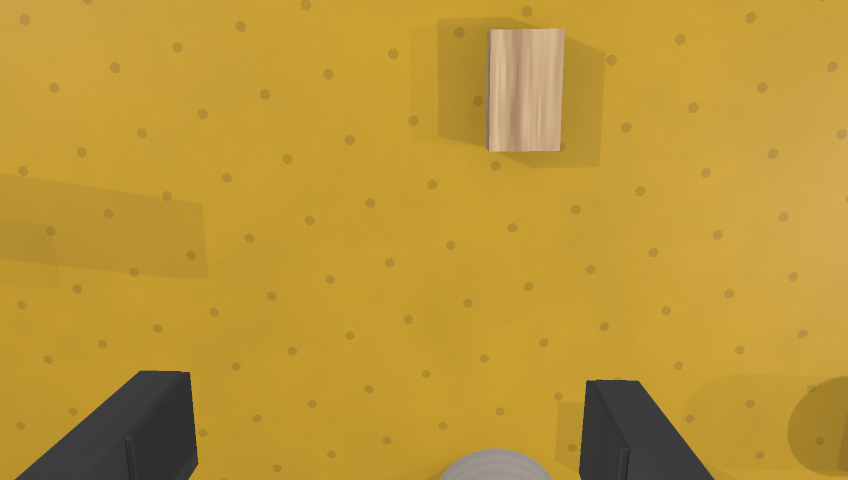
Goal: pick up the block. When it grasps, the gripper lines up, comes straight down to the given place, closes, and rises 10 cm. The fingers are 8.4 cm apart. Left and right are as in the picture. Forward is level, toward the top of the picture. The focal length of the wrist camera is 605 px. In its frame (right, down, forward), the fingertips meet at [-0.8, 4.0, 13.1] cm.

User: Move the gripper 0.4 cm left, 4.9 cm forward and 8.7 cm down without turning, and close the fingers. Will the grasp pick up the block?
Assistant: No.

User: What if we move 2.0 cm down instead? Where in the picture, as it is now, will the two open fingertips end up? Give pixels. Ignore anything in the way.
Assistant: [226, 377] and [563, 384]

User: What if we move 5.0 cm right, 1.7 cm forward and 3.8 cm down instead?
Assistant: [428, 290] and [742, 296]

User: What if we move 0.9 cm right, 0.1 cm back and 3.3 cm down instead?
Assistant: [273, 357] and [586, 363]

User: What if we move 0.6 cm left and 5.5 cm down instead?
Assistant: [246, 323] and [521, 328]

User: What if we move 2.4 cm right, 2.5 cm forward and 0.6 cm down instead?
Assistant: [306, 299] and [696, 306]

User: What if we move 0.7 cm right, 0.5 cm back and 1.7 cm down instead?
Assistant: [251, 399] and [592, 406]

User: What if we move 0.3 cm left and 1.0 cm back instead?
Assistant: [186, 460] and [565, 469]
